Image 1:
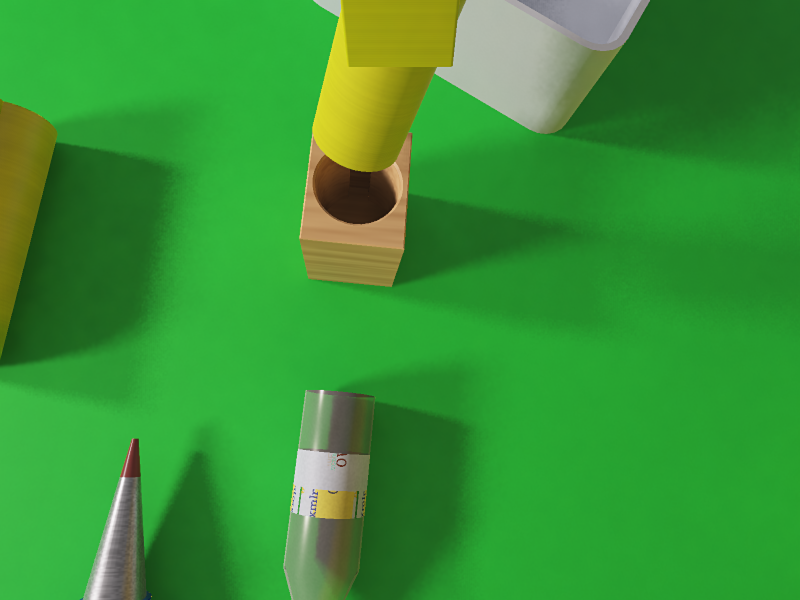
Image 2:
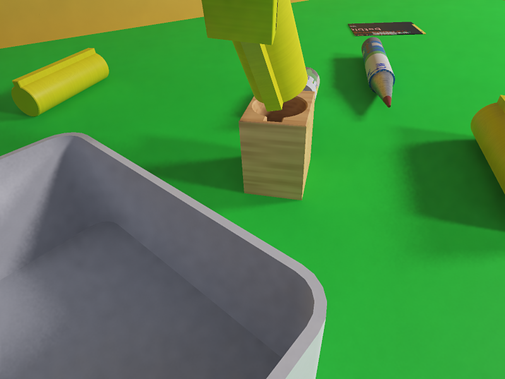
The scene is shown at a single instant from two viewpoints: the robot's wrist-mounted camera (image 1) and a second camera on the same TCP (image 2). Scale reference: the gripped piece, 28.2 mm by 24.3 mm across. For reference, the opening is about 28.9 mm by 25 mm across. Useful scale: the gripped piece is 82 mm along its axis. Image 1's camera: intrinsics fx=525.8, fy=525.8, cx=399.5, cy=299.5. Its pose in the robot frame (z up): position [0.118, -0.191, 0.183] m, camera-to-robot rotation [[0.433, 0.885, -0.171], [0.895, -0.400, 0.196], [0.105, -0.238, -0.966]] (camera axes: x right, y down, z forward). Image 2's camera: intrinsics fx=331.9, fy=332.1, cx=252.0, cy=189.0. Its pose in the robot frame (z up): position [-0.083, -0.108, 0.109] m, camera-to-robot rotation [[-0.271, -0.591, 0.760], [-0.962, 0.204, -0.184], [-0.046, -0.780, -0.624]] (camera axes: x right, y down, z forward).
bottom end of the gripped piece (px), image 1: (356,139)
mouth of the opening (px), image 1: (358,183)
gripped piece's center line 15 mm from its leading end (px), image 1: (371,94)
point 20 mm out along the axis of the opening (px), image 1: (360,147)
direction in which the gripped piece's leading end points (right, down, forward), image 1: [-0.32, 0.51, 0.80]
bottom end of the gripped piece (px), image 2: (280,85)
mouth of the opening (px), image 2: (279,104)
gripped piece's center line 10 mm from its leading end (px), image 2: (274,66)
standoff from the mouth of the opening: 12.1 mm
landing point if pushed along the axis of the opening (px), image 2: (279,111)
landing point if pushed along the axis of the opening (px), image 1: (355,161)
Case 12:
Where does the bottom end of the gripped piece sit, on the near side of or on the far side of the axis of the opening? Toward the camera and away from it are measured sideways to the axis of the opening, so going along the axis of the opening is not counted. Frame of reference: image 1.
far side
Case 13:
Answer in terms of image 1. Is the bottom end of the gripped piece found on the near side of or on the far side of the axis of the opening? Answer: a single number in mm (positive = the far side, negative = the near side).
+6.8
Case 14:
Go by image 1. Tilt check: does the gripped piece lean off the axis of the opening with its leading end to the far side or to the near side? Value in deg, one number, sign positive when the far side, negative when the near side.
-18
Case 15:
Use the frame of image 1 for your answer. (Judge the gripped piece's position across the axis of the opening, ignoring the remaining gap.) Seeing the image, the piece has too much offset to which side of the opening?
The left
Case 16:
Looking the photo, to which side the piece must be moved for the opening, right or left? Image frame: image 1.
Right
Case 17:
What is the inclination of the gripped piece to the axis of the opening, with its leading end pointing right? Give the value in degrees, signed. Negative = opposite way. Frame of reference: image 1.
-12
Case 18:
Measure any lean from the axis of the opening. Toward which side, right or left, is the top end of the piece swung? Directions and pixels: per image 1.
right
